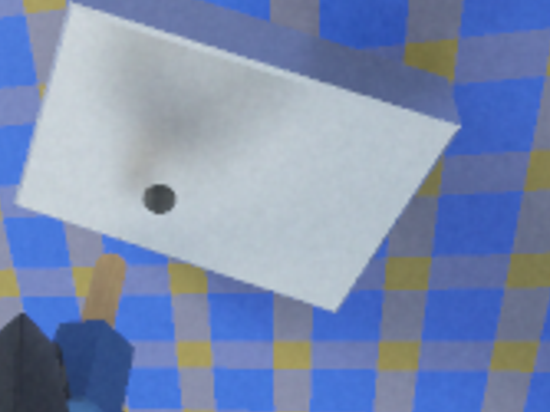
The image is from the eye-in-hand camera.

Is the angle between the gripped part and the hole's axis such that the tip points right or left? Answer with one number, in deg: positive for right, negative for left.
-1
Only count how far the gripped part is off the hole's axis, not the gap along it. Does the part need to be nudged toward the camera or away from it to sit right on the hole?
Toward it
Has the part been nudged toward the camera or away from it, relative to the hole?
Away from it
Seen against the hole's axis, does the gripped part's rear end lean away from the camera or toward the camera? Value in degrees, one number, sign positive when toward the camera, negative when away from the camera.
-1
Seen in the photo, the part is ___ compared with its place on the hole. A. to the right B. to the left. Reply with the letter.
B
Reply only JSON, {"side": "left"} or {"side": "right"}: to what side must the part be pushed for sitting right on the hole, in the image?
{"side": "right"}
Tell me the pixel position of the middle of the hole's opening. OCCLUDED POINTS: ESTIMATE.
[159, 199]
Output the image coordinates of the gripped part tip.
[111, 265]
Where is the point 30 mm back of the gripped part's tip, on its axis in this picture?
[80, 390]
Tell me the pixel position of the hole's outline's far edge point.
[155, 213]
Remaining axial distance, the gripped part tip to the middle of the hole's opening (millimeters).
13.7 mm
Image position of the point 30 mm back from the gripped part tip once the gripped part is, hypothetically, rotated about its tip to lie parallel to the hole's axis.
[76, 386]
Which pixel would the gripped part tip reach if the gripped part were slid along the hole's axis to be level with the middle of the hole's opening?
[123, 222]
